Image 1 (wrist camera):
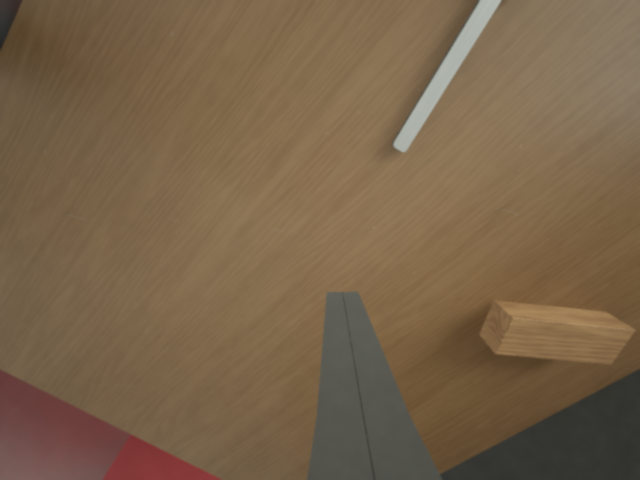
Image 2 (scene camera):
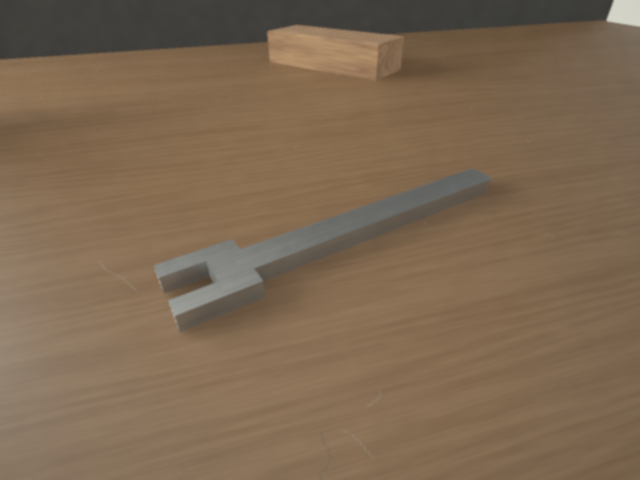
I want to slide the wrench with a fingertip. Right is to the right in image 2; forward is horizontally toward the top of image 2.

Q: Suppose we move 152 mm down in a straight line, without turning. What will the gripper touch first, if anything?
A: Nothing
